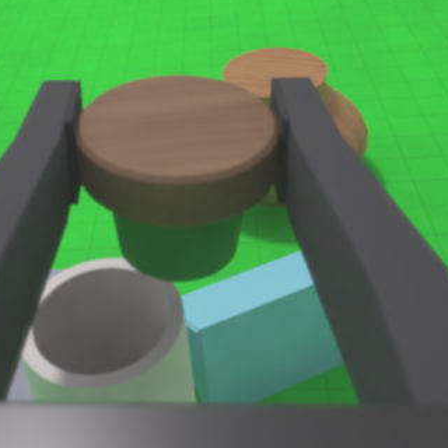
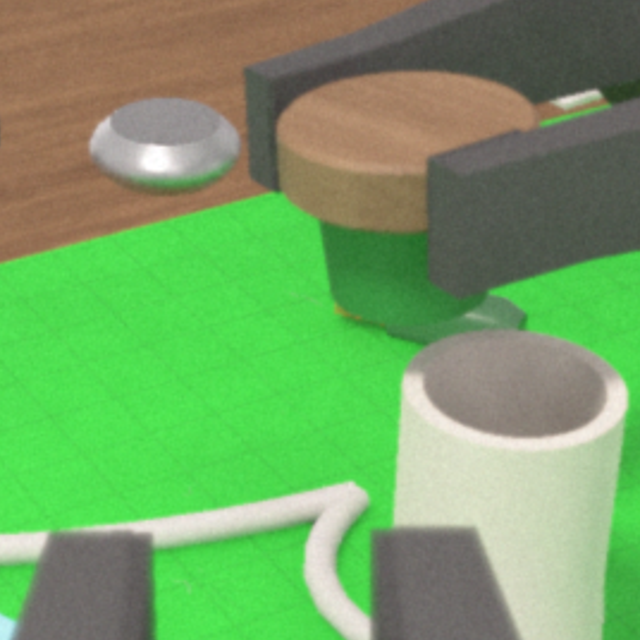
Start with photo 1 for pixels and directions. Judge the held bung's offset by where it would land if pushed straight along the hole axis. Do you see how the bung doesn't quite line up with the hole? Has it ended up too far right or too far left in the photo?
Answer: It's ended up too far right.
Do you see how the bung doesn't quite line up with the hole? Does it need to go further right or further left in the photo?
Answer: It needs to go further left.
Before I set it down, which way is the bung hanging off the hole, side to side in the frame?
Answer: Right
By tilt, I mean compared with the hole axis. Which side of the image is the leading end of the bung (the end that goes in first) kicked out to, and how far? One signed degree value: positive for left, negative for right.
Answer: 5°
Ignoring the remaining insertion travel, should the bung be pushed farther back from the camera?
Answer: No.
